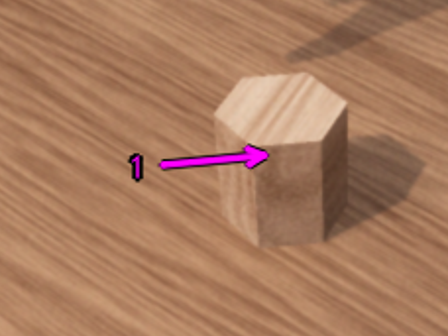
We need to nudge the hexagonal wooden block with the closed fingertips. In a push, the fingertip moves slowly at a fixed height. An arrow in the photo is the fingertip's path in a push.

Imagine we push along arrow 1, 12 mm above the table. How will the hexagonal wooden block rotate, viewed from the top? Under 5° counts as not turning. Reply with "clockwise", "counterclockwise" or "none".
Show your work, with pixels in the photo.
The push goes from (163, 164) to (263, 155).
In the photo, it goes mostly right.
The center of mass is at (283, 160). Projected to the push's height, it's at (284, 181).
The push's line passes above the center of mass.
Pushing right, above the center of mass, turns it clockwise.
Answer: clockwise
